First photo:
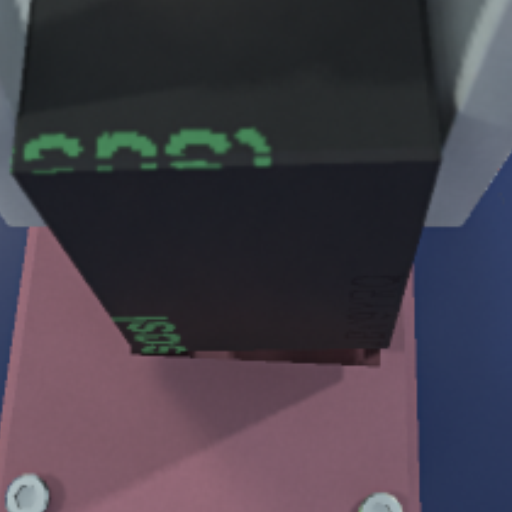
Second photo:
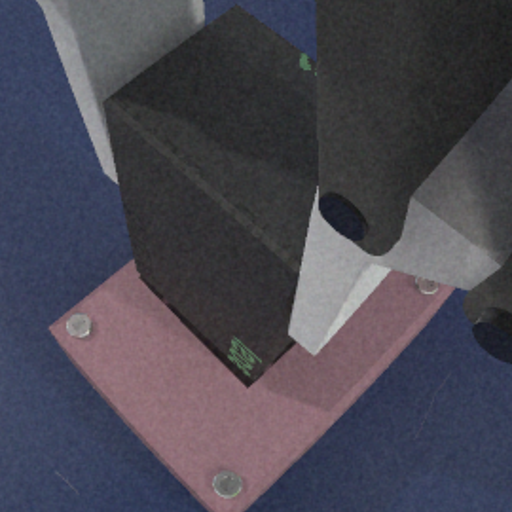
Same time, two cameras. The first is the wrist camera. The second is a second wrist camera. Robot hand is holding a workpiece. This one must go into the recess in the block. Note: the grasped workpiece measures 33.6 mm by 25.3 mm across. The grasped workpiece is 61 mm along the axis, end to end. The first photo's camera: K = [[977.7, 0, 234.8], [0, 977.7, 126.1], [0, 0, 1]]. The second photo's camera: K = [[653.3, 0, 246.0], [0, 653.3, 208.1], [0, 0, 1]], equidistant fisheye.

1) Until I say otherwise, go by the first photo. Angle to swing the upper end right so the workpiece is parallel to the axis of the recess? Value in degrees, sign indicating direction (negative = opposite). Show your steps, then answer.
Tip at [260, 260]
50 mm back along its center line: [233, 88]
If it were straight, that would be at [271, 96]
The difference has a component of 38.3 px left
At about 10.8 px/mm, that's 38.3 / 10.8 = 3.5 mm
Its upper end leans asin(3.5 / 50) = 4° that way, so its tip points right
So: 4
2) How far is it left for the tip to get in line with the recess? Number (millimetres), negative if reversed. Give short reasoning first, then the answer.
Tip at [260, 260], recess at [258, 269]
Gap along the axis ≈ 4.1 mm
Pushed straight in, it lands at [259, 269]
Its miss has a component of 0.7 px right
Scale that way ≈ 7.03 px/mm
Offset = 0.7 / 7.03 = 0.1 mm
So: 0.1
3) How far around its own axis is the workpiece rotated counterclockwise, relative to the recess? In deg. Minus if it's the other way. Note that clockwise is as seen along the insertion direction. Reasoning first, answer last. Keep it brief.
Across its tip, its midline runs from [145, 263] to [376, 257]
Matched to the recess, that would run from [145, 257] to [376, 263]
So it's rolled about 3° counterclockwise
So: 3
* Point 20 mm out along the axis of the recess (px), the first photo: [261, 221]
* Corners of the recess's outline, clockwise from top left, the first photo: [146, 179], [378, 189], [380, 367], [130, 354]
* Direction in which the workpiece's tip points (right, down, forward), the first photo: [0.07, 0.44, 0.89]
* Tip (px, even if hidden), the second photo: [235, 284]
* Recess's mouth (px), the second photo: [235, 292]
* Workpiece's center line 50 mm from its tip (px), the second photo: [256, 163]
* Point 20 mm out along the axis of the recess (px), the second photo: [237, 251]
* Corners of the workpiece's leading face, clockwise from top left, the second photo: [141, 271], [219, 201], [328, 296], [253, 376]
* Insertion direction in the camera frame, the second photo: [-0.04, 0.51, 0.86]
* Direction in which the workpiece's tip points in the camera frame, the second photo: [-0.08, 0.45, 0.89]
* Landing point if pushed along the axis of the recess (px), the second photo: [235, 292]
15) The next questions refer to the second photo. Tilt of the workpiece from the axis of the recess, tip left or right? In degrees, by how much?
Left, 2°
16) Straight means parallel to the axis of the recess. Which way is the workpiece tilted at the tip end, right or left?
Left
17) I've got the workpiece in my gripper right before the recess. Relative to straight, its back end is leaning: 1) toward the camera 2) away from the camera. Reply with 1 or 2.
1
